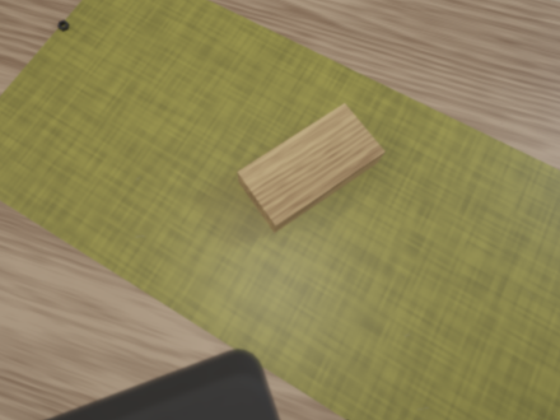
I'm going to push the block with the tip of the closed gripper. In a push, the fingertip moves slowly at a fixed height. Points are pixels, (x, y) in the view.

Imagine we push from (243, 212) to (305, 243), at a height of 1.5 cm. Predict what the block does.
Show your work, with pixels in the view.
In the view, it goes mostly right.
The center of mass is at (310, 167).
The push's line passes below the center of mass.
Pushing right, below the center of mass, turns it counterclockwise.
Answer: It slides, and turns counterclockwise by about 20° (seen from above).
